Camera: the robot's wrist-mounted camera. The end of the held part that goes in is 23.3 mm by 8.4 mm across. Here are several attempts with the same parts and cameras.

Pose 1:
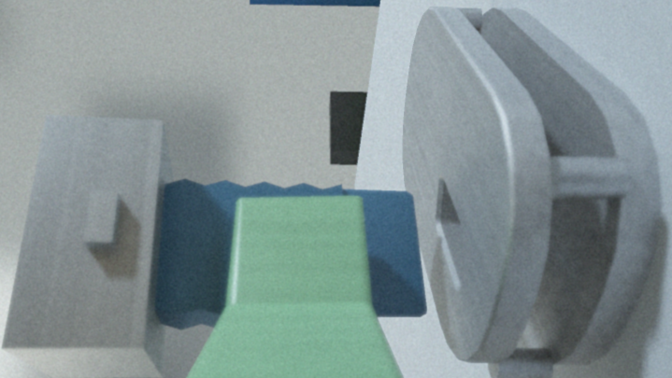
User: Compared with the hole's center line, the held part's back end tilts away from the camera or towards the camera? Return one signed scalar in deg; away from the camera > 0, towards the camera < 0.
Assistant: -7

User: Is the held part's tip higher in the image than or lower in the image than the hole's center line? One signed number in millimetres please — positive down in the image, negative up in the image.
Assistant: +4.5
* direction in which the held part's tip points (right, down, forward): [0.99, 0.02, 0.12]

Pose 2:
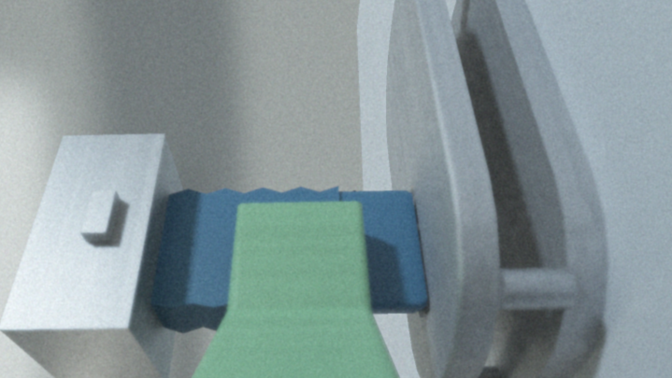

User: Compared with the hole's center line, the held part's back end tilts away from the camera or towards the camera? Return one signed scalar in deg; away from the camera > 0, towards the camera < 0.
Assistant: 0

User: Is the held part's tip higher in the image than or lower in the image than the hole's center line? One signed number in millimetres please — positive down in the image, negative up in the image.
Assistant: 0.0
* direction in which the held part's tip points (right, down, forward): [1.00, -0.02, -0.02]
